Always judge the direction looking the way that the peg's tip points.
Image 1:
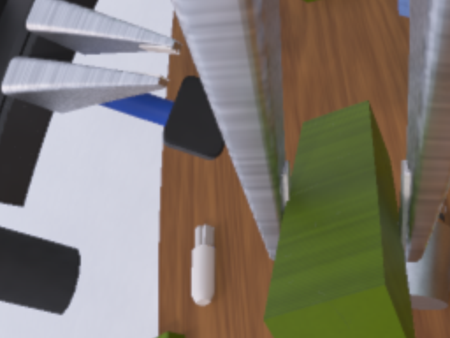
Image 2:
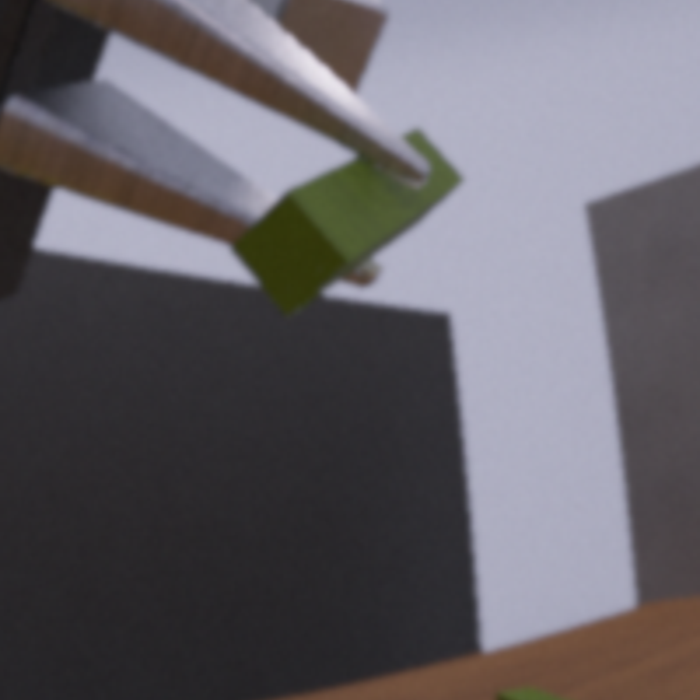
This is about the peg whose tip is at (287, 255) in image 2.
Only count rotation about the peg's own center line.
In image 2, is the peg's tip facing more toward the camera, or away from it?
Toward
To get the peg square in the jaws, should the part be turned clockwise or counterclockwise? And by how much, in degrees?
20° clockwise
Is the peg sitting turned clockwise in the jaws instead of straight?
No
